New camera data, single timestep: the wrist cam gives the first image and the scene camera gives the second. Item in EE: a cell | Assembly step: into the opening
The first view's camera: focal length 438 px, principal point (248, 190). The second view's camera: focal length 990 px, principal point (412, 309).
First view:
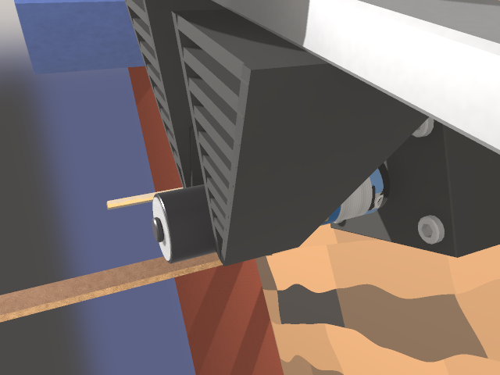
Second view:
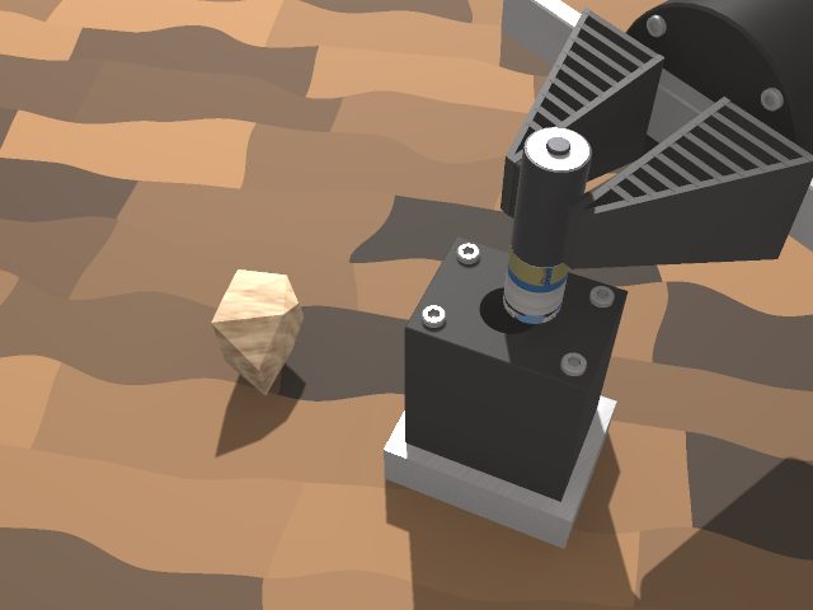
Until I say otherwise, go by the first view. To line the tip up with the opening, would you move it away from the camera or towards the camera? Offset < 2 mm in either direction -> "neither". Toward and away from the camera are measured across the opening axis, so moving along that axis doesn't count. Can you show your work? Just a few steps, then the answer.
The first view: tip at (364, 183), opening at (369, 179)
The second view: tip at (532, 302), opening at (509, 310)
Let g be the gap along the axis, d the offset away from the first view's camera, and s the offset downward in the first view
s ≈ 0.7 mm
In the first view it looks 1.3 mm out along the axis: 0.8 g + 0.6 d = 1.3
In the second view it looks 5.2 mm across the axis (right is positive): -1.0 d - 0.09 s = 5.2
Solving: g = 5.6 mm, d = -5.3 mm
=> Away
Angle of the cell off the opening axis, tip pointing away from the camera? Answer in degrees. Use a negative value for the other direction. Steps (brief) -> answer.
If it were straight, the cell would be seen about 54° from end-on
It's seen about 53° from end-on
Its tail end leans 54 - 53 = 1° towards the camera, so its tip points away from the camera
=> 1
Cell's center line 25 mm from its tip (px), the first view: (272, 204)
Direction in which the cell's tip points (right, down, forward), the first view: [0.91, -0.19, 0.37]
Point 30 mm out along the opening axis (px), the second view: (520, 226)
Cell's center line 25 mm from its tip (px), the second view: (543, 231)
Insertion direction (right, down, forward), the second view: [0.00, 0.64, 0.77]
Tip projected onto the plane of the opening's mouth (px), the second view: (529, 316)
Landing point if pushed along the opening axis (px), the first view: (383, 179)
